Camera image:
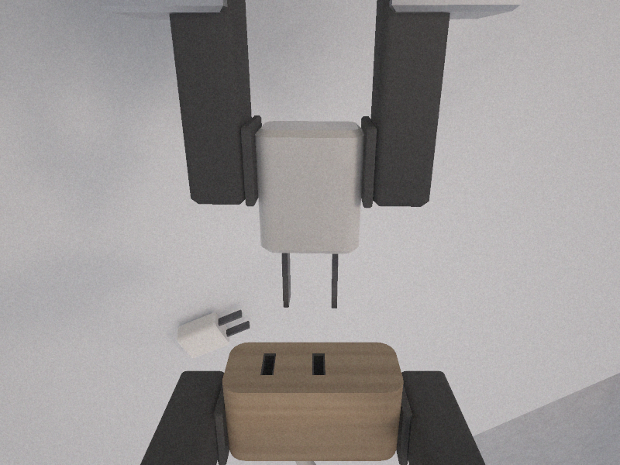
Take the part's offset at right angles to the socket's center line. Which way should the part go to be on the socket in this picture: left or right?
left

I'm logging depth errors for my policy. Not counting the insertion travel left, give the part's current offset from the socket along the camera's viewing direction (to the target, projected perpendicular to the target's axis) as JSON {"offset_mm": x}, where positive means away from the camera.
{"offset_mm": 12.5}
